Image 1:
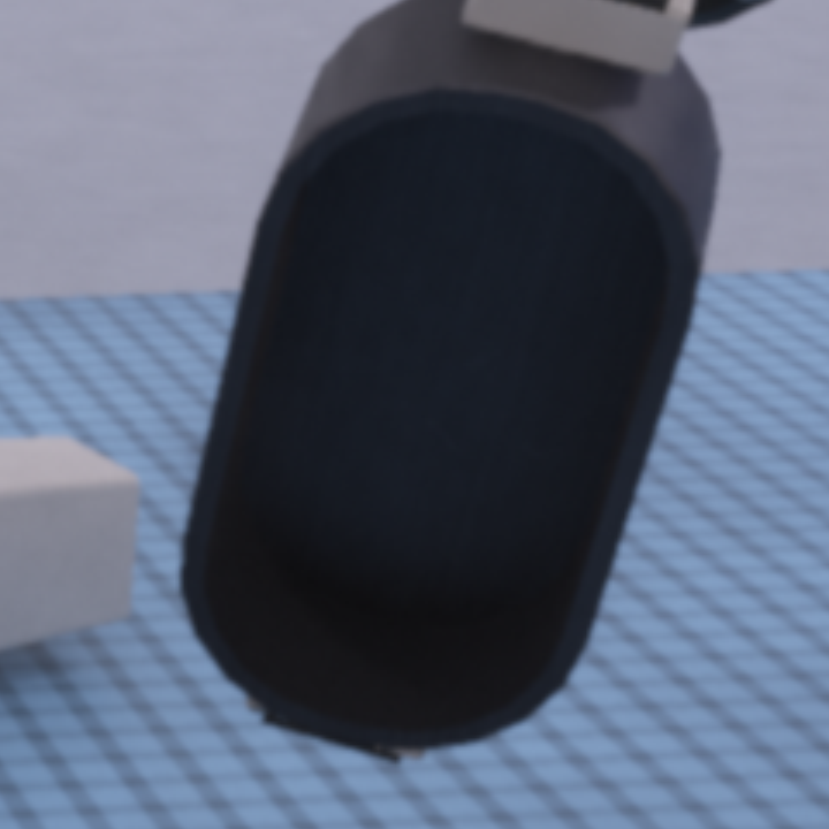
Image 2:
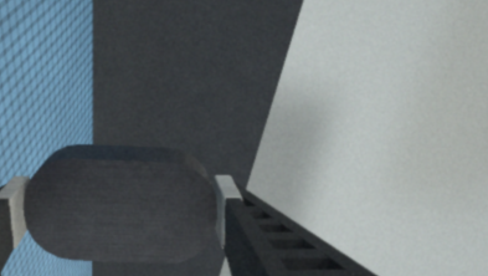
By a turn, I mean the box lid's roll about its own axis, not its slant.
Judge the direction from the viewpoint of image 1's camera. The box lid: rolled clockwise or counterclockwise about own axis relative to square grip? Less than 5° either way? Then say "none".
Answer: none
